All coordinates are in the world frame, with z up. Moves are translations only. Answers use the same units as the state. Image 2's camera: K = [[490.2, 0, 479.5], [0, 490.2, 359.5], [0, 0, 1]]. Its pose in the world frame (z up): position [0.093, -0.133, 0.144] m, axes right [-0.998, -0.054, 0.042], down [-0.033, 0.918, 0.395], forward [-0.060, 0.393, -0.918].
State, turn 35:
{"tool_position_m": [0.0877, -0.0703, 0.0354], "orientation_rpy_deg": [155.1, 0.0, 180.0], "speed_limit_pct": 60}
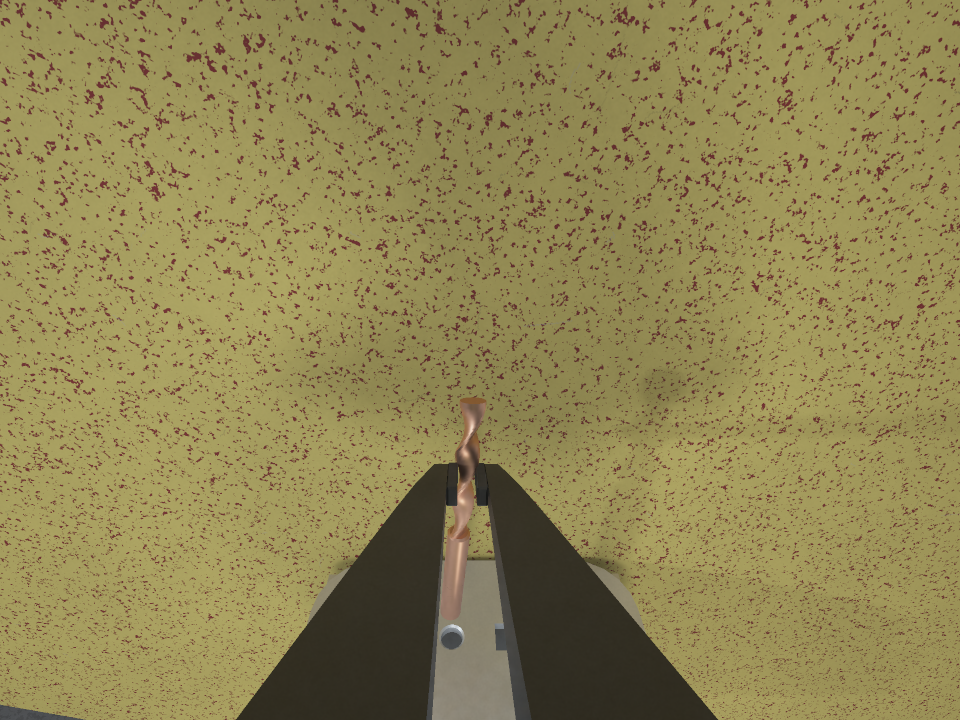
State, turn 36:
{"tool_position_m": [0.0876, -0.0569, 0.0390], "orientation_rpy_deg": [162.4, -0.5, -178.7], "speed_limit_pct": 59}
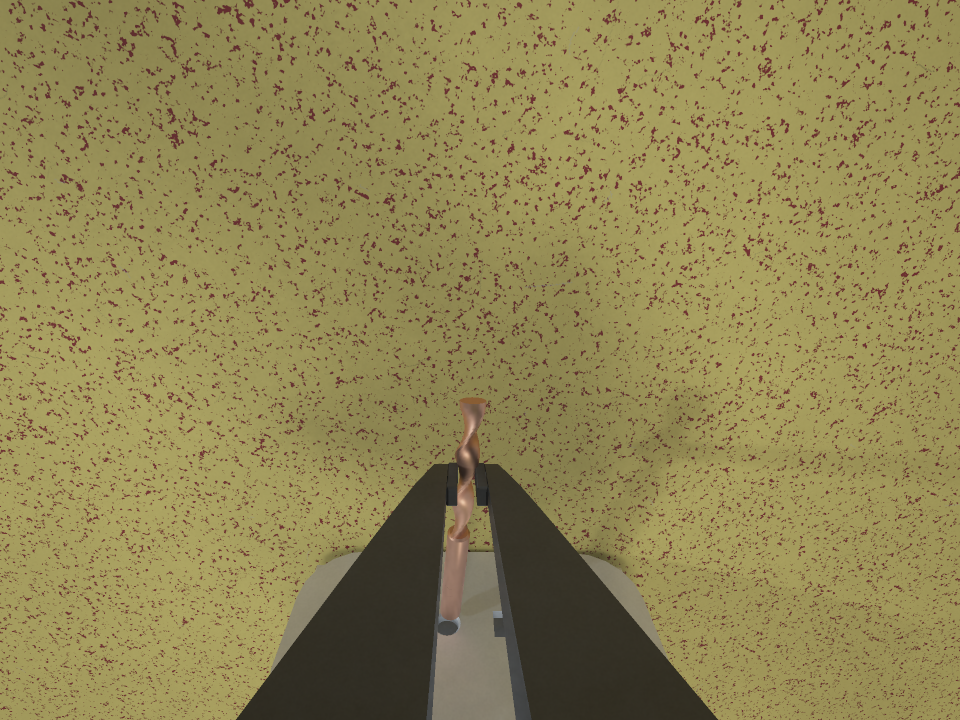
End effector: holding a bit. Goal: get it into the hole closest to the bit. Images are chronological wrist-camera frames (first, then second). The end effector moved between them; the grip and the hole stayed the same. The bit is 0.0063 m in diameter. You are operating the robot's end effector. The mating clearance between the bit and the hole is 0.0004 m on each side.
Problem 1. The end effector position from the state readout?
[0.0876, -0.0569, 0.0390]

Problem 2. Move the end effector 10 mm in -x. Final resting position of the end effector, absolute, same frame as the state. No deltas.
[0.0776, -0.0569, 0.0390]
